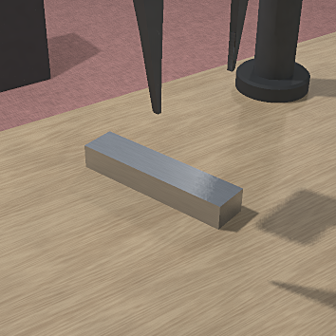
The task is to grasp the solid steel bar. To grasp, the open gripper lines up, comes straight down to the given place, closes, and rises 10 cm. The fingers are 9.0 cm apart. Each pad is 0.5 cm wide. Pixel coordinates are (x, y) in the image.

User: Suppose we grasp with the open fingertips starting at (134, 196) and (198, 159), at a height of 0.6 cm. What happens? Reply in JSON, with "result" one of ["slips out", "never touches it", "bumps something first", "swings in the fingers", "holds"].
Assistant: {"result": "holds"}
